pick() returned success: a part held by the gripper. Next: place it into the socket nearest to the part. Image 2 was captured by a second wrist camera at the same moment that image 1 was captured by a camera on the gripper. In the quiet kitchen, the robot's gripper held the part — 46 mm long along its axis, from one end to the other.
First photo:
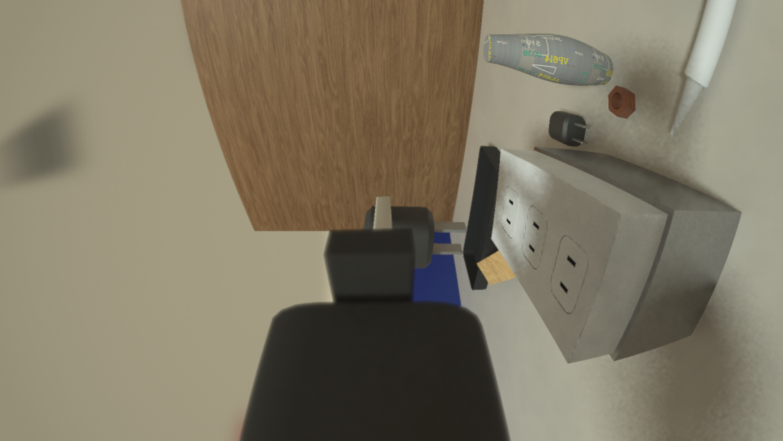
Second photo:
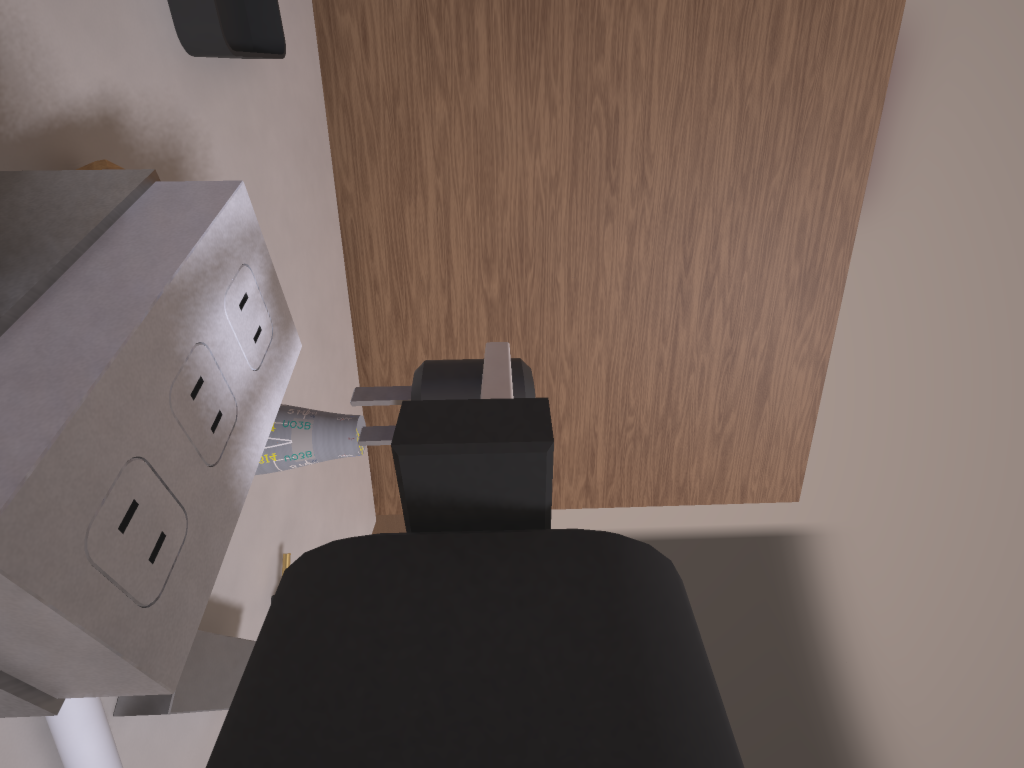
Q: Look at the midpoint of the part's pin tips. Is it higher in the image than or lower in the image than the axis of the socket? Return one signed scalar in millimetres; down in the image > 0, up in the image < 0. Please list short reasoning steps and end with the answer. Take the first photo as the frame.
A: Tip at x=463, y=238, socket at x=533, y=237
Gap along the axis ≈ 38.6 mm
Pushed straight in, it lands at x=537, y=237
Its miss has a component of 0.2 px down in the image
Scale that way ≈ 1.99 px/mm
Offset = 0.2 / 1.99 = 0.1 mm
Final answer: 0.1

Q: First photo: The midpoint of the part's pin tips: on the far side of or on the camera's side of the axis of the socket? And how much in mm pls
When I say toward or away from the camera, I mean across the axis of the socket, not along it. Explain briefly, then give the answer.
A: The first photo: tip at x=463, y=238, socket at x=533, y=237
The second photo: tip at x=356, y=416, socket at x=207, y=405
Let g be the gap along the axis, d the offset away from the first photo's camera, and s the offset downward in the first photo
s ≈ 0.1 mm
In the first photo it looks 32.7 mm out along the axis: 0.9 g + 0.44 d = 32.7
In the second photo it looks 3.9 mm across the axis (down is positive): -0.95 d - 0.32 s = 3.9
Solving: g = 38.4 mm, d = -4.1 mm
Final answer: Camera's side, 4.1 mm

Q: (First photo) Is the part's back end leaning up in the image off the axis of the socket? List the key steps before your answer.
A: Tip at x=463, y=238
20 mm back along its center line: x=421, y=237
If it were straight, that would be at x=421, y=239
The difference has a component of 1.3 px up in the image
At about 2.17 px/mm, that's 1.3 / 2.17 = 0.6 mm
Its back end leans asin(0.6 / 20) = 2° that way, so its tip points down in the image
Final answer: Yes

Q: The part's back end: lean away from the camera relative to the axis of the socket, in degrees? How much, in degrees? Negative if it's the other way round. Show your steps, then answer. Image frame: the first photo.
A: If it were straight, the part would be seen about 77° from end-on
It's seen about 78° from end-on
Its back end leans 78 - 77 = 1° away from the camera, so its tip points towards the camera
Final answer: 1

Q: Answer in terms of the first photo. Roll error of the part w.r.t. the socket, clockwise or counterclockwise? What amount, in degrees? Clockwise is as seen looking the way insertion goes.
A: Clockwise, 11 degrees

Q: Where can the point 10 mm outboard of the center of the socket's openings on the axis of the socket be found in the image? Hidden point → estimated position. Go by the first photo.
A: x=516, y=237

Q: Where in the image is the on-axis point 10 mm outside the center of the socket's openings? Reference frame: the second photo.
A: x=246, y=404

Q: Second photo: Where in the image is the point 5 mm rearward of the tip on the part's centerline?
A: x=375, y=416

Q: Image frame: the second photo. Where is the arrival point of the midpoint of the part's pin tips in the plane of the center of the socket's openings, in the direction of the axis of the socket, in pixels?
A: x=204, y=420

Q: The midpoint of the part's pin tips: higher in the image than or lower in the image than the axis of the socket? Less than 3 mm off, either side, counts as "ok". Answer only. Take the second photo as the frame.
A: Lower

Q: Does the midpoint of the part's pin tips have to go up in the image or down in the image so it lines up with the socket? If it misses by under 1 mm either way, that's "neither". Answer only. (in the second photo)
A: Up
